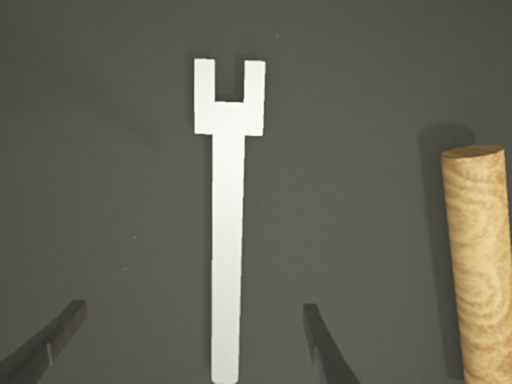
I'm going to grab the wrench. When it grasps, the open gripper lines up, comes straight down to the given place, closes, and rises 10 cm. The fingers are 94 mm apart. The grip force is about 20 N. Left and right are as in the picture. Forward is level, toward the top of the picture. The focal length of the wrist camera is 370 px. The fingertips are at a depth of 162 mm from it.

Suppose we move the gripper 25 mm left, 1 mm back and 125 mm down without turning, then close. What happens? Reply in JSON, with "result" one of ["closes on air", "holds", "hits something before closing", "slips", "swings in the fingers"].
{"result": "holds"}

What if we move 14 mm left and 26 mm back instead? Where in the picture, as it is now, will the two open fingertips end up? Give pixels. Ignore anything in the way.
(61, 361) and (270, 364)

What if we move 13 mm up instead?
(73, 326) and (306, 330)

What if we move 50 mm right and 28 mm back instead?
(203, 362) and (409, 365)

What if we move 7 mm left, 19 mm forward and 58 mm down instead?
(114, 223) and (277, 227)

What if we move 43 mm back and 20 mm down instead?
(113, 362) and (295, 365)
